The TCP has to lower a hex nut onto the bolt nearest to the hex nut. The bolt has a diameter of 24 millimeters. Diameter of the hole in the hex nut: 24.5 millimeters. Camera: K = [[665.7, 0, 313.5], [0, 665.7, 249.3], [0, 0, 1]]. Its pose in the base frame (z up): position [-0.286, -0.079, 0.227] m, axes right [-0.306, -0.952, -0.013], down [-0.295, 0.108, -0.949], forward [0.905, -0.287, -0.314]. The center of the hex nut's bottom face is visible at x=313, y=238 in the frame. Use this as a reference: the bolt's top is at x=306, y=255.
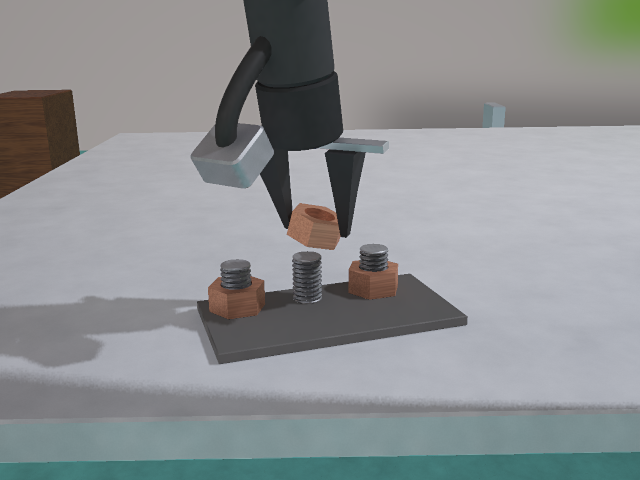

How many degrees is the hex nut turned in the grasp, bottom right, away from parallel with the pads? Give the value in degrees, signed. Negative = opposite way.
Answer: -15
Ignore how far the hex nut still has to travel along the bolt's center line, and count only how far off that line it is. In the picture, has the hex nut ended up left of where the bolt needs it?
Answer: No
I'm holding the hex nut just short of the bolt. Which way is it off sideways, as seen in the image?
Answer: Right.
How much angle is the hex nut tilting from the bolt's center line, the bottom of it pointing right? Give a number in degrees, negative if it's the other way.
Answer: -15
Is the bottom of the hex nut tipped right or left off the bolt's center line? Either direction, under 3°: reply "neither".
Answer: Left
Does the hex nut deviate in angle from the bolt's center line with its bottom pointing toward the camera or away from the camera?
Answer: Away
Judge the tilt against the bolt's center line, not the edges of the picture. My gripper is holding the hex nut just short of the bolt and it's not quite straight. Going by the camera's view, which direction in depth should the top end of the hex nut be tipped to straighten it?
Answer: Away from the camera
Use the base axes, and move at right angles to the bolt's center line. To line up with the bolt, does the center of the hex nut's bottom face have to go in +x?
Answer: Yes
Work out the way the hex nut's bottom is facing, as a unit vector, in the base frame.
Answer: [0.15, 0.23, -0.96]
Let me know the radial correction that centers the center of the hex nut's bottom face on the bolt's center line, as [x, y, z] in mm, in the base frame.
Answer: [4.0, 4.2, 0.0]
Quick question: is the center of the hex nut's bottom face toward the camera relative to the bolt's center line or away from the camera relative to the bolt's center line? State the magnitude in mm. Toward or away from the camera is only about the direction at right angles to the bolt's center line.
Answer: Can't tell exactly from this view: somewhere between 8.0 mm toward and 3.0 mm away. A closer look or another angle would help.
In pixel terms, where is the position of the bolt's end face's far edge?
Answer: x=306, y=251
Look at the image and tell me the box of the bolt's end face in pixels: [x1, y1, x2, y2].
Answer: [293, 251, 320, 260]
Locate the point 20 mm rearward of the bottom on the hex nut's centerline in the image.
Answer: x=319, y=214
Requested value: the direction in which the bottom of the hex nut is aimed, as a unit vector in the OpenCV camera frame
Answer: [-0.25, 0.89, 0.37]
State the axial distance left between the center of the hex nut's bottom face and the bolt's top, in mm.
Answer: 15.1 mm
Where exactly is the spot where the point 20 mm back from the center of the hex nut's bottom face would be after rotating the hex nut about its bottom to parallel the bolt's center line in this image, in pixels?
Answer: x=312, y=213
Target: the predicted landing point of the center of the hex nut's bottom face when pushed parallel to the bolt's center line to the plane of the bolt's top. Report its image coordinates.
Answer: x=313, y=256
